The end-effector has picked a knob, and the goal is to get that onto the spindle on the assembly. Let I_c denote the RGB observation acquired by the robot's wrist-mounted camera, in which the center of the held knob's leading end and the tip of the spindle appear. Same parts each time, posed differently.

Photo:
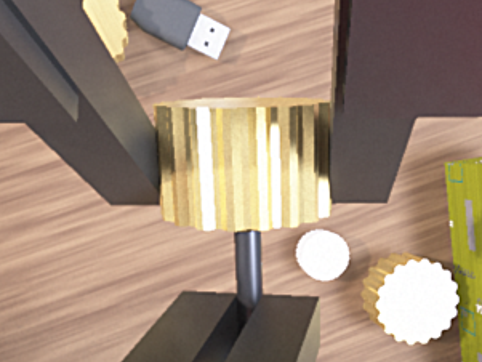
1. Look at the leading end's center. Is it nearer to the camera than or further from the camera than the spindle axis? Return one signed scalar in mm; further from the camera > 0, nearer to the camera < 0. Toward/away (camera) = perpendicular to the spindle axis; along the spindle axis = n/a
0.0

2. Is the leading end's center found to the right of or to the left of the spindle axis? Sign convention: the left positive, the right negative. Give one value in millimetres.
0.0

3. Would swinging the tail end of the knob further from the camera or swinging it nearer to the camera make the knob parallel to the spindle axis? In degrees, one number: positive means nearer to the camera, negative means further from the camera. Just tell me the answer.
0

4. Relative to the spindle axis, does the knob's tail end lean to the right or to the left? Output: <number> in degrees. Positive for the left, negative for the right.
0

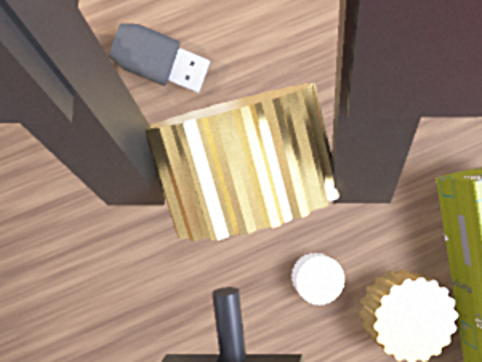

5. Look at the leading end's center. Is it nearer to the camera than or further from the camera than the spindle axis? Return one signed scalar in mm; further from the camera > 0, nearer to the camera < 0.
+3.7

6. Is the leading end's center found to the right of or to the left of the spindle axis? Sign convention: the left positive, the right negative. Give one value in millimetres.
-8.2

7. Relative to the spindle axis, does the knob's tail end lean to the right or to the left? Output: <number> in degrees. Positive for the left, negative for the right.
+10

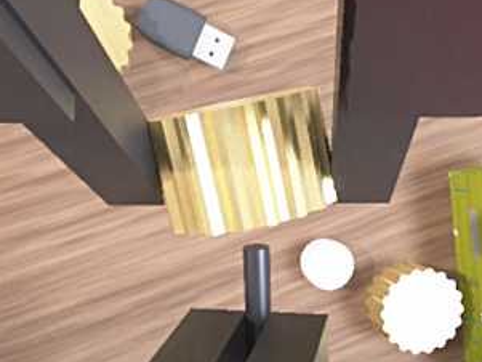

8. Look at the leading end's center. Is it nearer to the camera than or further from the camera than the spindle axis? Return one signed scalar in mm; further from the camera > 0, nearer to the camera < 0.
+1.2

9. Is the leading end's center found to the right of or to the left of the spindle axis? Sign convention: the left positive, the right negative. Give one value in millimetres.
0.0

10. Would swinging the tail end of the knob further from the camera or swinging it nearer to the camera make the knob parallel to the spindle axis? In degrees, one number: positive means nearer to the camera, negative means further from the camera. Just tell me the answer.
+1

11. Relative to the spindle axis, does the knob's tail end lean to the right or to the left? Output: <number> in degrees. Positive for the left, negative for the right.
+10

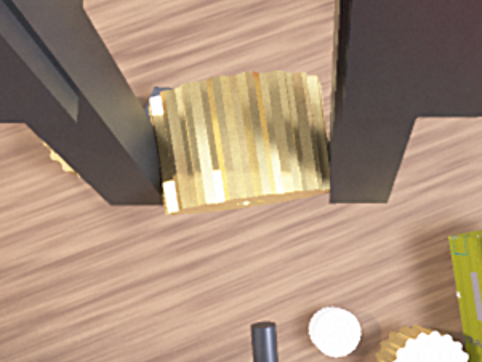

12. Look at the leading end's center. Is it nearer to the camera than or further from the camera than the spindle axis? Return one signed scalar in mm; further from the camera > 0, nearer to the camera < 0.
-4.7

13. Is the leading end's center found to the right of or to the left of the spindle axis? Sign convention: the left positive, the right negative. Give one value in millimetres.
+0.6

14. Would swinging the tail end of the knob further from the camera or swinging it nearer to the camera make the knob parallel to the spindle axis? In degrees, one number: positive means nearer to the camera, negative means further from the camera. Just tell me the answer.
+9

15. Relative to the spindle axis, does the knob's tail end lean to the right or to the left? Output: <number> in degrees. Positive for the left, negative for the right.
+4

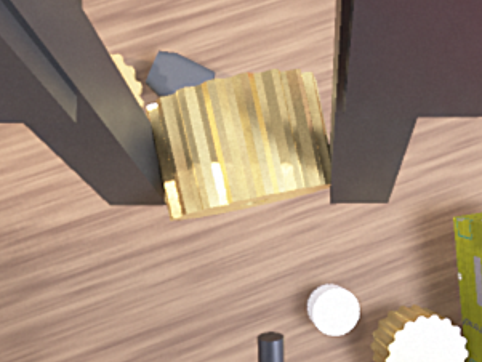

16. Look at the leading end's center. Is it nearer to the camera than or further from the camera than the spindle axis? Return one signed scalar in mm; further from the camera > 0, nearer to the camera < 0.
+1.9

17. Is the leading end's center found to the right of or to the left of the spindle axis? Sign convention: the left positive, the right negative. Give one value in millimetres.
+2.4

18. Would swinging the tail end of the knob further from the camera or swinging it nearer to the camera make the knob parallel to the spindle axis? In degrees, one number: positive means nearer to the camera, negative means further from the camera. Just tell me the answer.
+14

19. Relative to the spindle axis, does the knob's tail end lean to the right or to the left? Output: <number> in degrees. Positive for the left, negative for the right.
+11

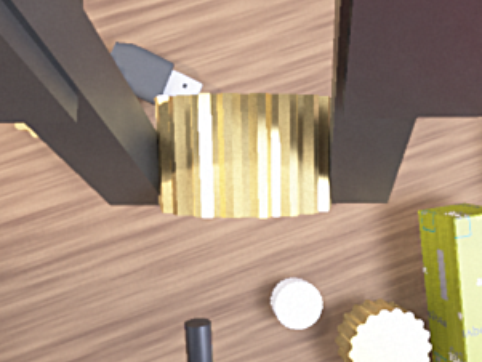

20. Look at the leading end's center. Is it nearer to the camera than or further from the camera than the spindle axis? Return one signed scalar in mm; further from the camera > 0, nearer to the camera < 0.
+1.5

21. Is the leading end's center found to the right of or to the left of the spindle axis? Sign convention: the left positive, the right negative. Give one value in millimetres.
-10.9

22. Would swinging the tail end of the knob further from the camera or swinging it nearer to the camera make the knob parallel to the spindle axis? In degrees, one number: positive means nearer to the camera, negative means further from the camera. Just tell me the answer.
+5

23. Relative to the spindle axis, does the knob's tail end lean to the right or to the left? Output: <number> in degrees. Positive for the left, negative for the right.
-1

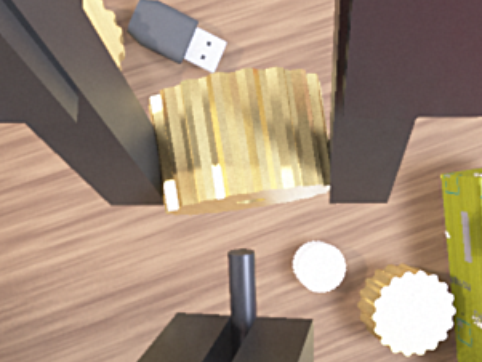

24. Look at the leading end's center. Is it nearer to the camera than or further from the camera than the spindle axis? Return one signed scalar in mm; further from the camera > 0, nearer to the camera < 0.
-0.5

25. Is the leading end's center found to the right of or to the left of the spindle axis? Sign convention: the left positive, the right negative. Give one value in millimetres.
-2.5

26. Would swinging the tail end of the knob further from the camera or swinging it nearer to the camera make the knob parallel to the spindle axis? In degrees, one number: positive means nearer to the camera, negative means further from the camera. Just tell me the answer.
+16

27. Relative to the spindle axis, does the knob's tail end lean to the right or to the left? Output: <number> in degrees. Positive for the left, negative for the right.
+7

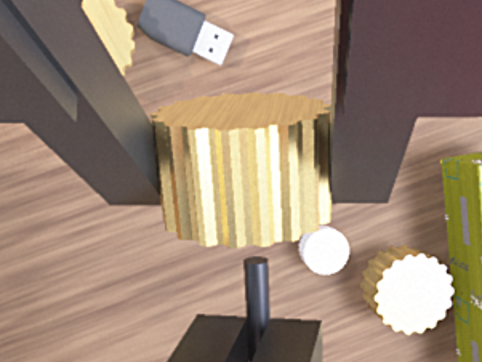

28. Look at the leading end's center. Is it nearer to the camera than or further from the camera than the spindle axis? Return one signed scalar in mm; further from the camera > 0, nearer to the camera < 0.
-9.9

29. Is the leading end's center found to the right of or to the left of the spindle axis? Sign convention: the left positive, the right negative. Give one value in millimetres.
+1.2

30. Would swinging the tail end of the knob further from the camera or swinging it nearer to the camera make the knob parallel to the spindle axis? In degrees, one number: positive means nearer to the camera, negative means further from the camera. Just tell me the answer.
-4

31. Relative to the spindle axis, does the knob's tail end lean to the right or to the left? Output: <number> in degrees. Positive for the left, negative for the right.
+1
